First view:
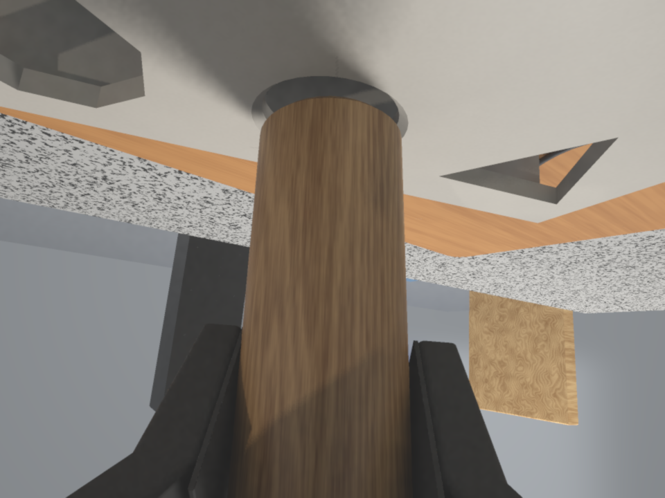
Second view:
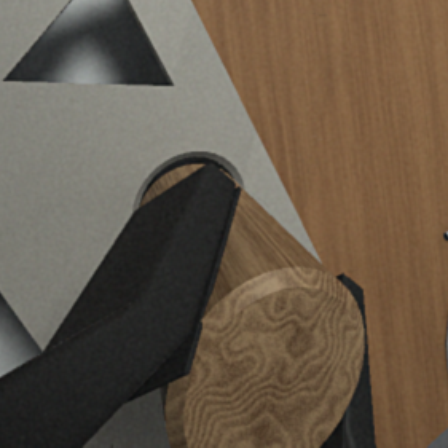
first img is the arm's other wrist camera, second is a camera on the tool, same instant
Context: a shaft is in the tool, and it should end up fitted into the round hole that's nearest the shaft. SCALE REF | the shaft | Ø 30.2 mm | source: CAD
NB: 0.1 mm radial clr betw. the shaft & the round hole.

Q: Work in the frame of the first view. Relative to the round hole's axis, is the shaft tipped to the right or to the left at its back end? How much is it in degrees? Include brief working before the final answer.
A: Tip at [330, 135]
50 mm back along its center line: [324, 374]
If it were straight, that would be at [310, 373]
The difference has a component of 13.2 px to the right
At about 5.4 px/mm, that's 13.2 / 5.4 = 2.4 mm
Its back end leans asin(2.4 / 50) = 3° that way, so its tip points to the left
Answer: 3° right

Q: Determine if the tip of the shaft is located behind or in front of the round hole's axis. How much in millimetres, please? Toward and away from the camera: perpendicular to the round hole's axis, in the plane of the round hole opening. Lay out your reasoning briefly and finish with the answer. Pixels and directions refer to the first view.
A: The first view: tip at [330, 135], round hole at [329, 124]
The second view: tip at [191, 212], round hole at [192, 207]
Let g be the gap along the axis, d the offset away from the first view's camera, and s the offset to the right in the first view
s ≈ 0.5 mm
In the first view it looks 2.3 mm out along the axis: 0.87 g + 0.49 d = 2.3
In the second view it looks 1.4 mm across the axis (down is positive): -1.0 d + 0.03 s = 1.4
Solving: g = 3.4 mm, d = -1.4 mm
Answer: 1.4 mm in front

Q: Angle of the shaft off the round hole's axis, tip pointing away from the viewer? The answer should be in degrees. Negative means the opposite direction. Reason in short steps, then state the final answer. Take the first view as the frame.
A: If it were straight, the shaft would be seen about 62° from end-on
It's seen about 57° from end-on
Its back end leans 62 - 57 = 5° toward the viewer, so its tip points away from the viewer
Answer: +5
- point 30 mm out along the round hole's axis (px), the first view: [318, 255]
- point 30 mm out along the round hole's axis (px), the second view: [225, 236]
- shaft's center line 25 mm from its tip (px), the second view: [207, 243]
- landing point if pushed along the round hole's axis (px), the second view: [188, 210]
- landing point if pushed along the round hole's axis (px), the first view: [332, 121]

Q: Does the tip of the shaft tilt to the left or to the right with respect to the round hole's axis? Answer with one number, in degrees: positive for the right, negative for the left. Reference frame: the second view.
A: +6

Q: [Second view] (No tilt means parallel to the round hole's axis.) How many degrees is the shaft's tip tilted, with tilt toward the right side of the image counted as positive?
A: 6°

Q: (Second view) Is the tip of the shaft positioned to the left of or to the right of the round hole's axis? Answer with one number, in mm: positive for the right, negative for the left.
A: -1.3

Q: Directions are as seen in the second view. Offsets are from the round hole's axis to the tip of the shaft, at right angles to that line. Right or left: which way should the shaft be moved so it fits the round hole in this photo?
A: right
